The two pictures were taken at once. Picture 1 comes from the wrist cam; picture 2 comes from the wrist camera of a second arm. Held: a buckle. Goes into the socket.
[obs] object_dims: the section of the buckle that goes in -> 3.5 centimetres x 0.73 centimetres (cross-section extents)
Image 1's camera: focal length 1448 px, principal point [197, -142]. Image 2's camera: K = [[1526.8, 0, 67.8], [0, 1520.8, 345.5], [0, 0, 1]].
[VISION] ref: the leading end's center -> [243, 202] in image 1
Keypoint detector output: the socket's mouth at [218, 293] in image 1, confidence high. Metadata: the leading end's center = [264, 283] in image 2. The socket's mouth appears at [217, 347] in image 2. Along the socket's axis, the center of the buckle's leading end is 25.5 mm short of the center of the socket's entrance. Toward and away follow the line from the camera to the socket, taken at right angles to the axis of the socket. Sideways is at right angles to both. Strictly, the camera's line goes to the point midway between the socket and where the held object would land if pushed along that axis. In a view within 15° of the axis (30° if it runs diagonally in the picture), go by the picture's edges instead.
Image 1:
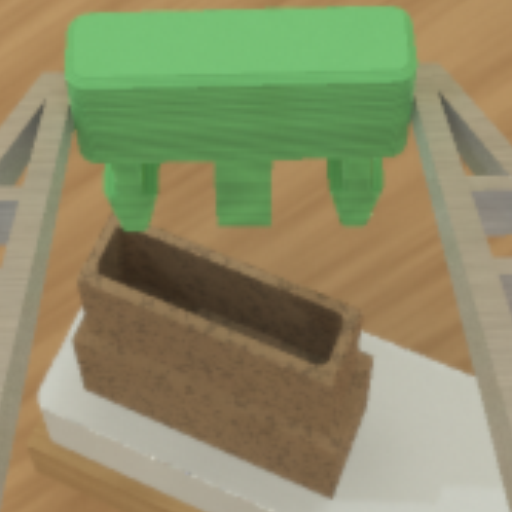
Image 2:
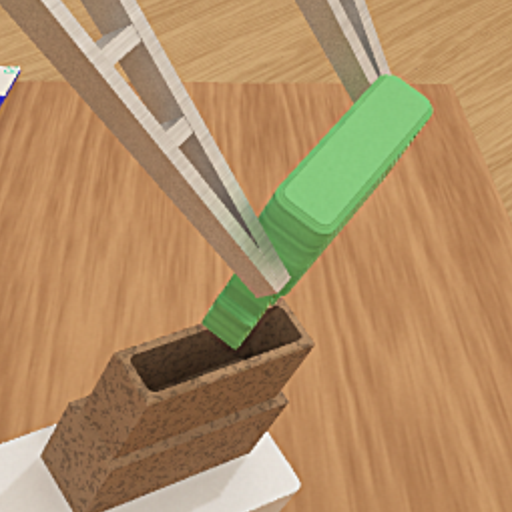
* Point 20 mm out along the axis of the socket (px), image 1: [214, 229]
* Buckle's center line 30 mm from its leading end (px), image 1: [240, 74]
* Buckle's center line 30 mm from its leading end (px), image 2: [341, 173]
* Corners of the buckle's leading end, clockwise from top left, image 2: [290, 220], [323, 245], [235, 350], [200, 322]
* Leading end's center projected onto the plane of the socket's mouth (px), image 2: [210, 363]
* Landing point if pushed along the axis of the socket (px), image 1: [246, 286]

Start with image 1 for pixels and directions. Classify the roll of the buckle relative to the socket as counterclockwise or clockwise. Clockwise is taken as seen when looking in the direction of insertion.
Counterclockwise

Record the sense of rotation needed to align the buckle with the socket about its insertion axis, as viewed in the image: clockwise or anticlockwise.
clockwise

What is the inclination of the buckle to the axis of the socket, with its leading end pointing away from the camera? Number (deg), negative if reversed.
-1

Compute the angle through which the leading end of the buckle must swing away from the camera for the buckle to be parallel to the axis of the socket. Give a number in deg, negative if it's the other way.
1

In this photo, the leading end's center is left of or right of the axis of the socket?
Right

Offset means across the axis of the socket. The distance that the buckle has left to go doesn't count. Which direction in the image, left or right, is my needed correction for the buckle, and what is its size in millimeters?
Left, 4 mm

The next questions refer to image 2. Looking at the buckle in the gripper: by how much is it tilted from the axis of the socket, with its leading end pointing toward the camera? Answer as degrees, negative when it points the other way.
0

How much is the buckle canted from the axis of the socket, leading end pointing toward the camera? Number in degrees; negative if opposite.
0
